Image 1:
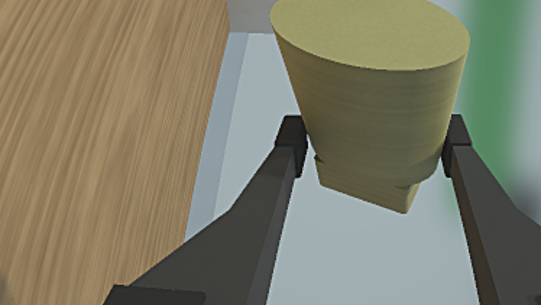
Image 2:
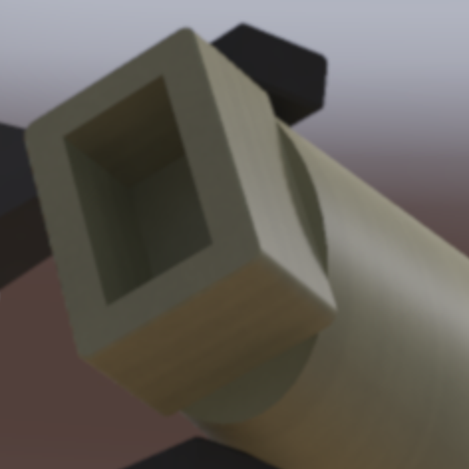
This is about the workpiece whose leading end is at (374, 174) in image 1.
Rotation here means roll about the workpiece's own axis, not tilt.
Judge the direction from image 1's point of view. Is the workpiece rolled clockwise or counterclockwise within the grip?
Clockwise
